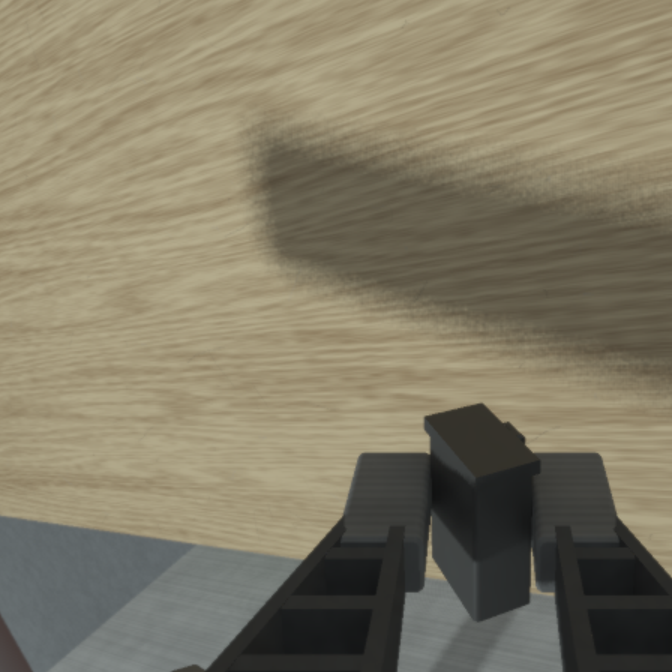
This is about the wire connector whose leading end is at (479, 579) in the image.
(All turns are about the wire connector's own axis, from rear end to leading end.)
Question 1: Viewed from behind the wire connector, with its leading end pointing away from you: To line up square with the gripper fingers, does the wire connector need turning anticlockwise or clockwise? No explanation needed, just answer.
Clockwise

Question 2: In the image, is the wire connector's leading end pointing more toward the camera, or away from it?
Away
